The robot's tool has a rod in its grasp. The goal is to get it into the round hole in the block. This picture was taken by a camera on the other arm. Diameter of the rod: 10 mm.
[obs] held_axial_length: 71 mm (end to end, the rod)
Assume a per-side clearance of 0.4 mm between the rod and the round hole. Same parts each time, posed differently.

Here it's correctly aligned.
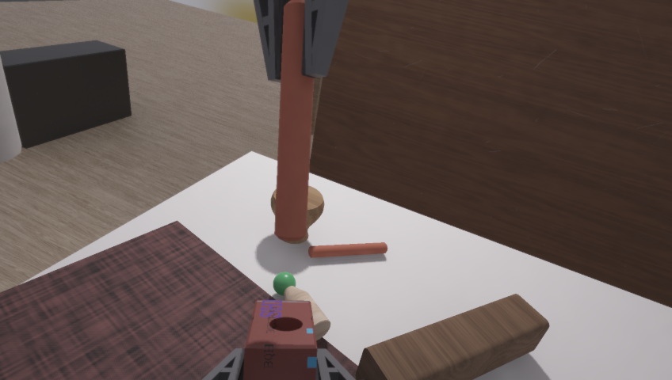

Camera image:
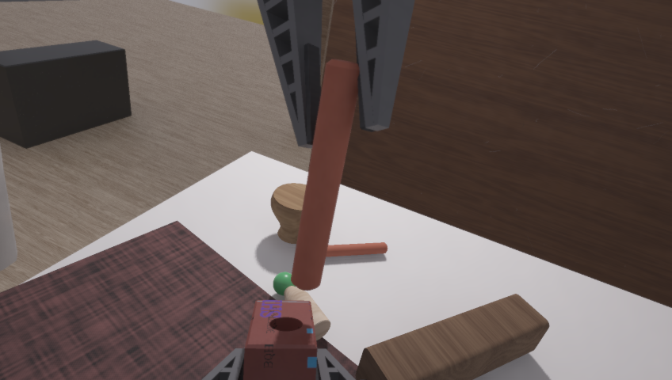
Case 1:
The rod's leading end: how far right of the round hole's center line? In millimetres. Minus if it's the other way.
5.6

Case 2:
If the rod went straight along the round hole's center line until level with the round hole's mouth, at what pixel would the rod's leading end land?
(303, 318)

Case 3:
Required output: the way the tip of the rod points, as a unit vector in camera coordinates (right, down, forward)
[-0.17, 0.92, 0.36]

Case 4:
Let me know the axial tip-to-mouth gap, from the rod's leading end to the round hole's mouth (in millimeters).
11.9 mm
